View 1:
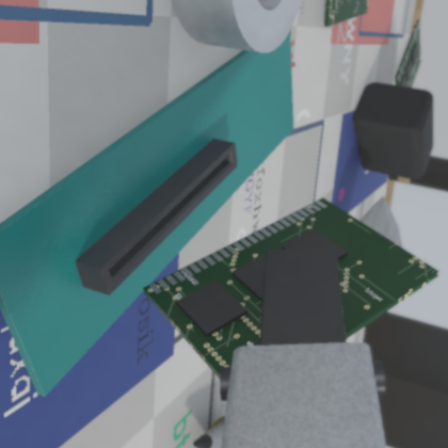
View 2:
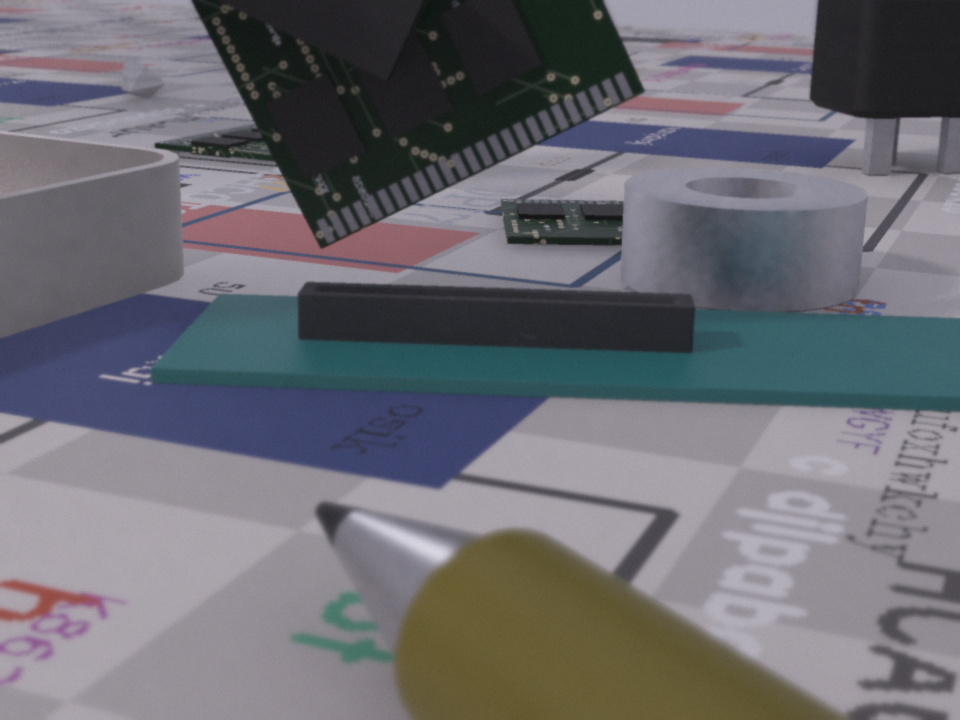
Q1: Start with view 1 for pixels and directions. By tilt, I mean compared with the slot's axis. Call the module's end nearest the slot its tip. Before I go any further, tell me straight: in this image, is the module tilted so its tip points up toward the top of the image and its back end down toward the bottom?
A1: Yes
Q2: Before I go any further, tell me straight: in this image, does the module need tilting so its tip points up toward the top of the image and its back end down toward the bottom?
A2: No
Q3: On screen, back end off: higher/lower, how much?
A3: Lower, 17°
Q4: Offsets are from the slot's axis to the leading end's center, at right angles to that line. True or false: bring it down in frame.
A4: False
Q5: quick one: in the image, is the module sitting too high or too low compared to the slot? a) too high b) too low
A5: b
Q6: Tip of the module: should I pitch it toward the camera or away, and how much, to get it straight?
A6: Toward, 22°
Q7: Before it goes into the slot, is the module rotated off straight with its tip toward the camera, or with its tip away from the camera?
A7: It's rotated with its tip away from the camera.
